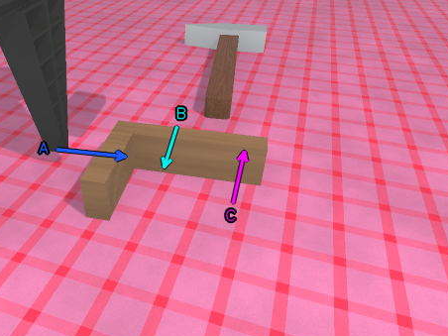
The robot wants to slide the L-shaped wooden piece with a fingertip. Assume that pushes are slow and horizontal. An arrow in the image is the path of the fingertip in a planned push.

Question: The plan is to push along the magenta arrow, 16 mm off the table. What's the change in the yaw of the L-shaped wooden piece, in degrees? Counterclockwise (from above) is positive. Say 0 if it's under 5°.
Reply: 17
